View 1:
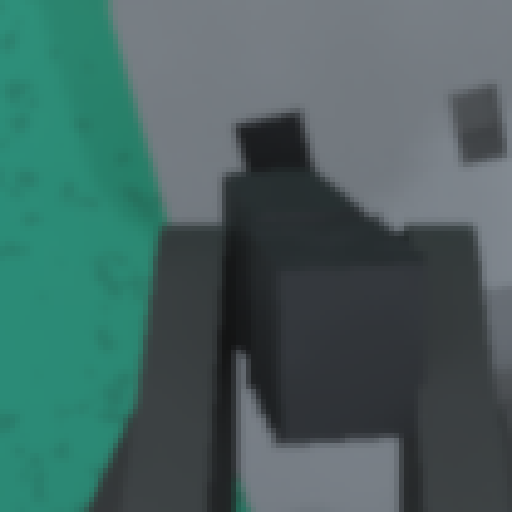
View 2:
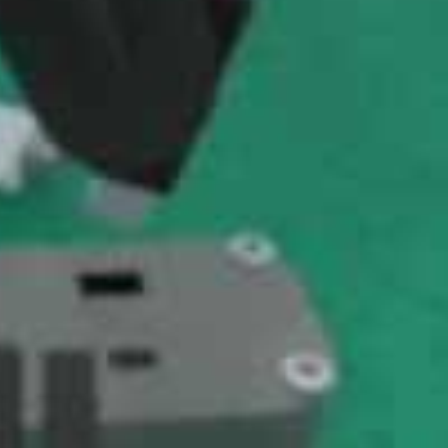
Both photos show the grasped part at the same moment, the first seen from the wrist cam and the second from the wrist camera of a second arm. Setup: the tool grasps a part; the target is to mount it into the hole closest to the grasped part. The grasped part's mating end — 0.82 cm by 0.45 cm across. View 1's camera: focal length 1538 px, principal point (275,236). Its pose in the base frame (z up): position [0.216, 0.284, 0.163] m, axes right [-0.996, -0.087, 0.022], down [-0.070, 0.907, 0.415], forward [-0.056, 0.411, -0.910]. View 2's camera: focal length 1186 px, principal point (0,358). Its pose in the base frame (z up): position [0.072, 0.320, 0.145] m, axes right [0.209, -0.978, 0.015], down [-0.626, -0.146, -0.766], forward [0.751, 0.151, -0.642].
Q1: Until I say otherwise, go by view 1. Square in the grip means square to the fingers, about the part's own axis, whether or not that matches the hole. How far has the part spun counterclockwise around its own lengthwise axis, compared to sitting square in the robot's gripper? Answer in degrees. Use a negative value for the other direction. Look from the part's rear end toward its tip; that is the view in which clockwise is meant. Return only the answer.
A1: +1
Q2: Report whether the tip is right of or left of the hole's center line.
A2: Left
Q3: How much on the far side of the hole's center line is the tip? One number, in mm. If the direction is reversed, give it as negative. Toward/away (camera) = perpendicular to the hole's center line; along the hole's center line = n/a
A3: +0.4
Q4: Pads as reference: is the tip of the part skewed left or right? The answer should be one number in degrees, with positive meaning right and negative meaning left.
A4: -10
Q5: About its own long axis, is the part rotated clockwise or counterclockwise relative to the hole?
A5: Clockwise
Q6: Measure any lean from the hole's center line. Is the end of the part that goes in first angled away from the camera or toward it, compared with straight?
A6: away
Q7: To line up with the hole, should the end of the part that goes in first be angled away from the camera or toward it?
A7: toward
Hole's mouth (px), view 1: (279,169)
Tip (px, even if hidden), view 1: (258,229)
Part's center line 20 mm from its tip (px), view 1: (301,285)
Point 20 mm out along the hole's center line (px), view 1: (286,274)
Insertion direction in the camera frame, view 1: [-0.02, -0.41, 0.91]
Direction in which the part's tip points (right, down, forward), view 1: [-0.15, -0.18, 0.97]
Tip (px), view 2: (115,209)
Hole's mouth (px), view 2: (111,283)
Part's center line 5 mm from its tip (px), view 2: (126,183)
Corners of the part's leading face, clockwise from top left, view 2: (89,192), (142,207), (141,227), (87,212)
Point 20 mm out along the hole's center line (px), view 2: (122,161)
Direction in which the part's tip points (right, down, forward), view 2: [-0.23, 0.64, 0.73]
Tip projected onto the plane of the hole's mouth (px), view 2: (109,276)
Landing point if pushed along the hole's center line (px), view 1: (257,174)
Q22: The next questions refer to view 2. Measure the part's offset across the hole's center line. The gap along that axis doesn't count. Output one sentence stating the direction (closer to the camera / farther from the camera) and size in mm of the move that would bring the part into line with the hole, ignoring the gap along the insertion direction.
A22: Move it 1.9 mm closer to the camera.
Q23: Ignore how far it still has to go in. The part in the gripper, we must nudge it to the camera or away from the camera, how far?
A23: To the camera, 1.9 mm.
